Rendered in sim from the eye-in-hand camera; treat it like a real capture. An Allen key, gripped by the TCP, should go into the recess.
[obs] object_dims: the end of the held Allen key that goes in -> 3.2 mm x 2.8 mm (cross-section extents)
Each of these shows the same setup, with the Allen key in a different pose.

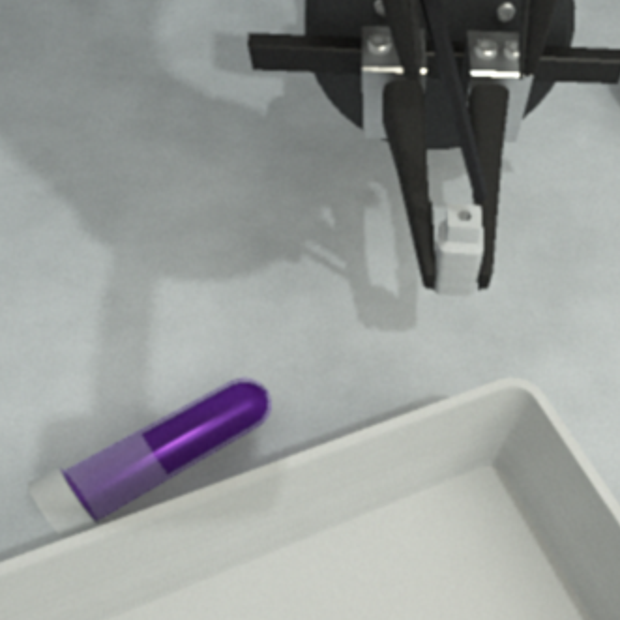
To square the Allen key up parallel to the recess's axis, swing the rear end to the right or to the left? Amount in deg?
19° right
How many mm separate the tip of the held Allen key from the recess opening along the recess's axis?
8.0 mm

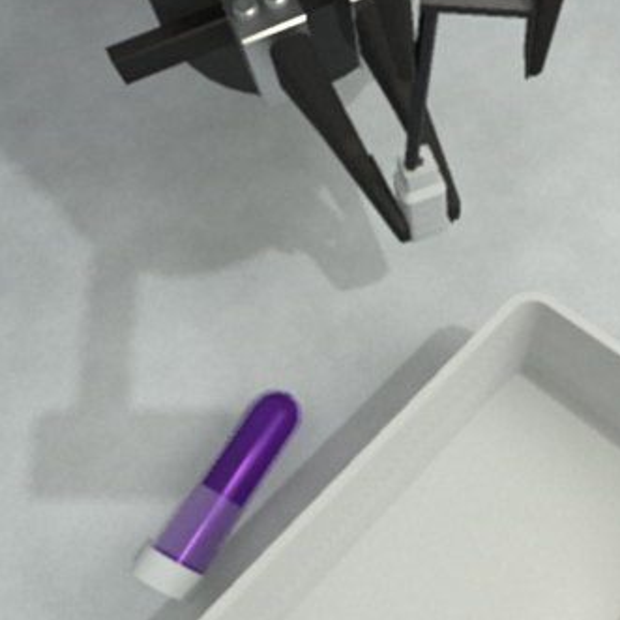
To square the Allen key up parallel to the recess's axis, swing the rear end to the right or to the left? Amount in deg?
8° left
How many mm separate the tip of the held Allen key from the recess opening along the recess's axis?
0.4 mm

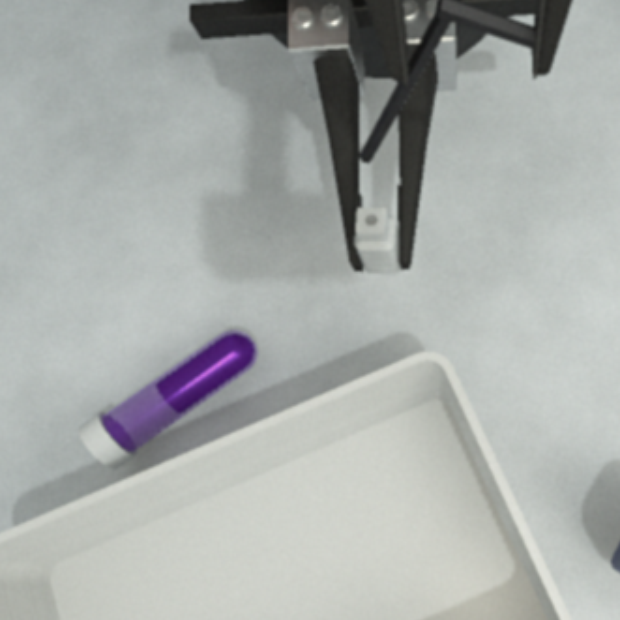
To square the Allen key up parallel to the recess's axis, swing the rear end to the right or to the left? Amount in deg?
25° left
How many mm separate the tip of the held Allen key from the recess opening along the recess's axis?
25.9 mm

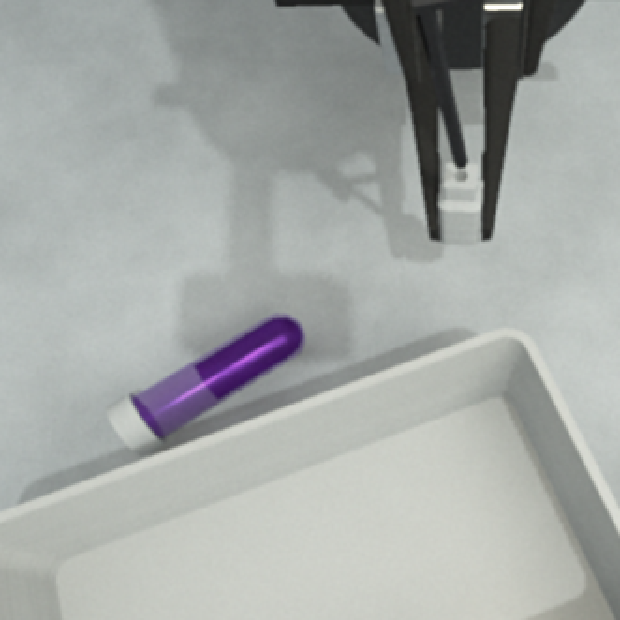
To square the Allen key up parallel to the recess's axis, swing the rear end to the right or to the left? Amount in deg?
8° right
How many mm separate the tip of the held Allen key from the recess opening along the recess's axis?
10.6 mm

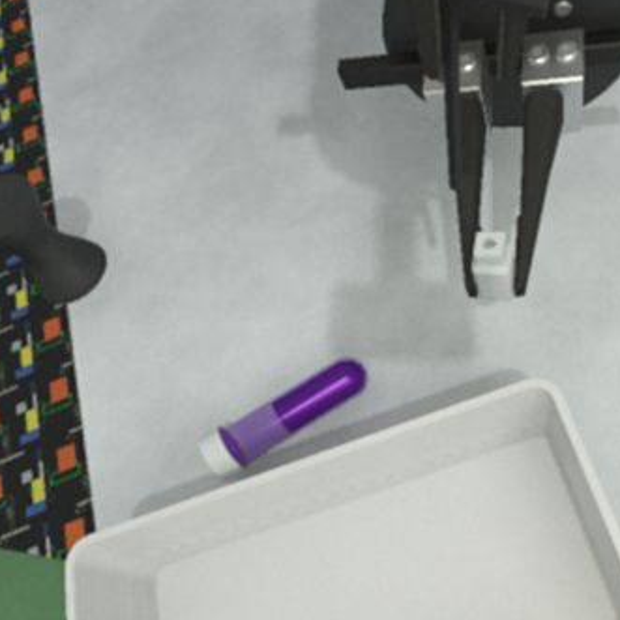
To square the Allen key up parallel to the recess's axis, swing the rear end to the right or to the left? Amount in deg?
8° left
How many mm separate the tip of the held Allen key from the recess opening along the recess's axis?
29.8 mm

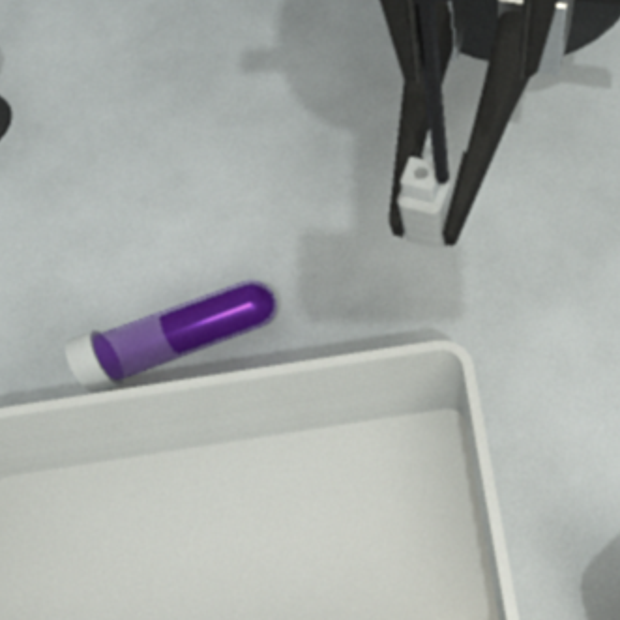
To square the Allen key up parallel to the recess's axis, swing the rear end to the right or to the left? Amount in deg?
0°
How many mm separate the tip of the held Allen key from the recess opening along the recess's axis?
1.8 mm
